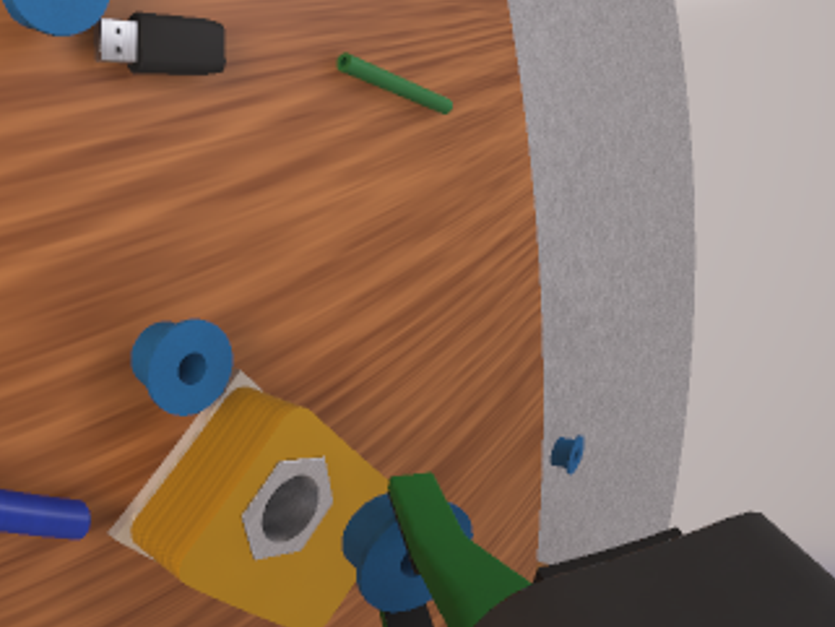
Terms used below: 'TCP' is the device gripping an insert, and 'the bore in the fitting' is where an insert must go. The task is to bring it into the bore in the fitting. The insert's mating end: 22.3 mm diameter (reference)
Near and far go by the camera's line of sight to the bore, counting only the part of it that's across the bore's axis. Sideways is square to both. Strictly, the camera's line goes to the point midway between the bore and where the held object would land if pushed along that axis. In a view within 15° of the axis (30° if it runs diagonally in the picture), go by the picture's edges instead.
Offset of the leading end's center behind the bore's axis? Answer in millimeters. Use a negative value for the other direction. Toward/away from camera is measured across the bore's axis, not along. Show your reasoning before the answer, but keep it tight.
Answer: Leading end at (382, 531), bore at (291, 509)
Gap along the axis ≈ 49.5 mm
Pushed straight in, it lands at (249, 469)
Its miss has a component of 57.0 px toward the viewer
Scale that way ≈ 2.06 px/mm
Offset = 57.0 / 2.06 = 27.7 mm
Final answer: -27.7
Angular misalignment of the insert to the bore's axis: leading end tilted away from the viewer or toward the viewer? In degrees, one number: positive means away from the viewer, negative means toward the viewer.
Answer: 17
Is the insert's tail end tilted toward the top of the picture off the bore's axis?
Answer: no
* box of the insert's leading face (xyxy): [341, 492, 420, 568]
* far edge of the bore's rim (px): (312, 518)
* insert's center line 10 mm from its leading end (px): (404, 548)
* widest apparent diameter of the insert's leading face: 90 px
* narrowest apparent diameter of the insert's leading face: 62 px
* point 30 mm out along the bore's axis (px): (363, 543)
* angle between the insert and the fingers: 23 deg
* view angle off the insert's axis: 44 deg
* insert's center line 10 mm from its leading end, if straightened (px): (415, 544)
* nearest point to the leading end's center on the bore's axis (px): (417, 566)
